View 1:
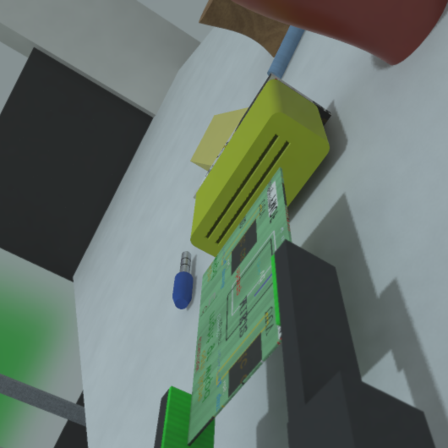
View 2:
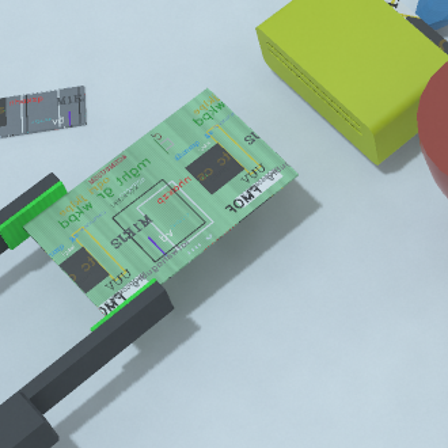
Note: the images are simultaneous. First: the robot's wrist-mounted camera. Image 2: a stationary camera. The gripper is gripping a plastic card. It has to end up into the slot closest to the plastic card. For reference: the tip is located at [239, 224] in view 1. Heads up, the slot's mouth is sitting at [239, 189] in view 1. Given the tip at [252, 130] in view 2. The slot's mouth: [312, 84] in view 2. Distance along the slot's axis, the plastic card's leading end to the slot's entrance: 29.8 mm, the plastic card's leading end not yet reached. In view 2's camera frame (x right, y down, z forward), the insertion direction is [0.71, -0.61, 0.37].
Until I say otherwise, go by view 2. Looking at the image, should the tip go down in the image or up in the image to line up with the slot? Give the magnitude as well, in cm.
0.00 cm

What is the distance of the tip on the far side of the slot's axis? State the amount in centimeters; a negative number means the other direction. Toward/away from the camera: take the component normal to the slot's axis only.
0.00

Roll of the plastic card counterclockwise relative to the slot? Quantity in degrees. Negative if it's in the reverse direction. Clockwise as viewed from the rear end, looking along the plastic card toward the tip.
0
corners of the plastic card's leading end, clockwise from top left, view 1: [277, 169], [279, 171], [206, 273], [204, 272]
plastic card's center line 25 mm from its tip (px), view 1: [239, 260]
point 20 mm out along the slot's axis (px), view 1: [239, 212]
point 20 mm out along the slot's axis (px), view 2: [272, 115]
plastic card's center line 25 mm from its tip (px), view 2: [200, 170]
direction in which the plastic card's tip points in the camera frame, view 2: [0.71, -0.61, 0.37]
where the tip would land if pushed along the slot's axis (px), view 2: [312, 84]
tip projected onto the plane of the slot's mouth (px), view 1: [240, 189]
